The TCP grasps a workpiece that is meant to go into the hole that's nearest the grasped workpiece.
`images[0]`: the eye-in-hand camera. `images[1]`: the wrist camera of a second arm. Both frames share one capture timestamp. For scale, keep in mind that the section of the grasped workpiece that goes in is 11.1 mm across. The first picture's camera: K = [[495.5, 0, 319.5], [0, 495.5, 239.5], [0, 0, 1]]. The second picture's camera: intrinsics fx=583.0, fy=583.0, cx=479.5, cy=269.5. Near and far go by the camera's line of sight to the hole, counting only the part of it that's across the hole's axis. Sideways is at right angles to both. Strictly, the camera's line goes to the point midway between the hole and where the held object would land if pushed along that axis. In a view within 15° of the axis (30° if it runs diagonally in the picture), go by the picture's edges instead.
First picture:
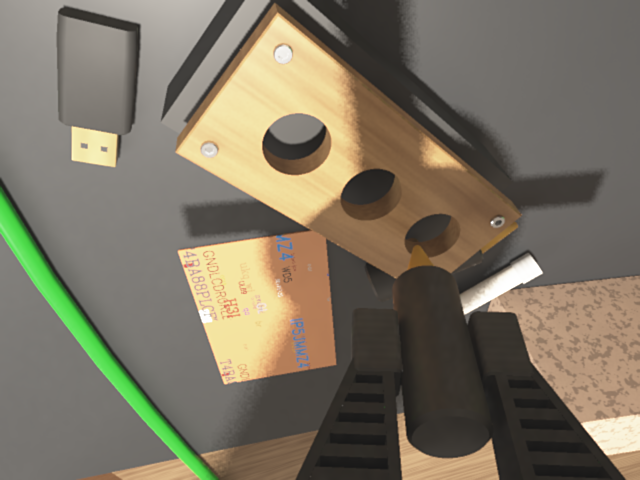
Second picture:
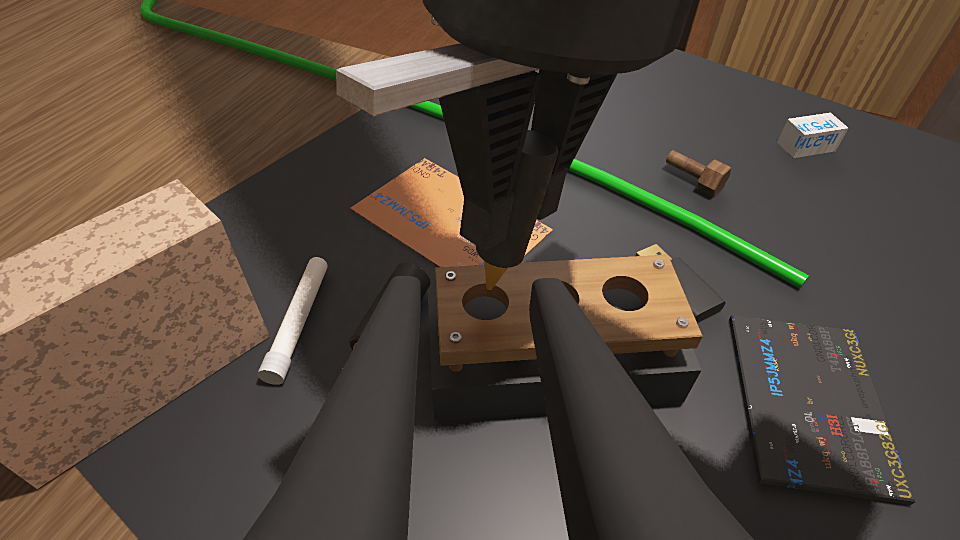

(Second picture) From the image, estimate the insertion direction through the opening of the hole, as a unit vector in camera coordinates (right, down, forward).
[-0.02, 0.67, 0.74]

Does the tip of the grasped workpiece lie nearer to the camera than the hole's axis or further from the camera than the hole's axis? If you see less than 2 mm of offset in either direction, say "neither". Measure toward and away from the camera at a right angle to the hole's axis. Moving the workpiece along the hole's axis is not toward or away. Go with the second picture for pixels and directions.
Further

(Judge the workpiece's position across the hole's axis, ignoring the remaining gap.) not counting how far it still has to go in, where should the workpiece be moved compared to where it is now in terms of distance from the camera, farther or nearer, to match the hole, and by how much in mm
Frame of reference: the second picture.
nearer, 5.2 mm

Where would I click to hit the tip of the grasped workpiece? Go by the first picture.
(417, 248)

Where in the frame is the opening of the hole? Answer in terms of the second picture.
(485, 301)

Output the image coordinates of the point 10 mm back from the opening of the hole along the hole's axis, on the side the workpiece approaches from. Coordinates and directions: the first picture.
(444, 260)

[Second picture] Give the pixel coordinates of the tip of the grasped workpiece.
(489, 287)

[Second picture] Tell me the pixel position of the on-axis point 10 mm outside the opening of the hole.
(486, 282)

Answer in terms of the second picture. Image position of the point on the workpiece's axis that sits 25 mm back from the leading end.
(505, 233)

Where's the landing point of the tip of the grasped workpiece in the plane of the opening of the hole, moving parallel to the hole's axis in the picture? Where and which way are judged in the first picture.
(415, 245)

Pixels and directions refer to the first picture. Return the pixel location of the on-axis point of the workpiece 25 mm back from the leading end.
(427, 310)

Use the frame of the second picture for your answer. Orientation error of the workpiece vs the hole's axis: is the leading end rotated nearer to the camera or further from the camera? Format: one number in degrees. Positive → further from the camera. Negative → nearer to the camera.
-6

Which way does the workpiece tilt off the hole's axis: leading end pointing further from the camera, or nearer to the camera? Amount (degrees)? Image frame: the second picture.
Nearer, 6 degrees

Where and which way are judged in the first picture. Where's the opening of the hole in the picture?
(432, 236)

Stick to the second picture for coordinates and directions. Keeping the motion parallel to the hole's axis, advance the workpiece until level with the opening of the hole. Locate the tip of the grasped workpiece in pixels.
(489, 290)

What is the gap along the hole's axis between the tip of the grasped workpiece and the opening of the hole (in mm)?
1.3 mm

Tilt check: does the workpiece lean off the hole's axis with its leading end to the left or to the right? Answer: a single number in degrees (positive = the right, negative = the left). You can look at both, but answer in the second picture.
-10

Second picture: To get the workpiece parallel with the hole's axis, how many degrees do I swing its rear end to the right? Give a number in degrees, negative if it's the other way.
-10

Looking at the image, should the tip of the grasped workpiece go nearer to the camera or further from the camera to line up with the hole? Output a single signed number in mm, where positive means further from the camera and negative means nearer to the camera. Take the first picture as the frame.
-0.3

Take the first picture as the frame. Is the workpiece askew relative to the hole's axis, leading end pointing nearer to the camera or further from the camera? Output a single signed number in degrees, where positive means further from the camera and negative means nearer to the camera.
8
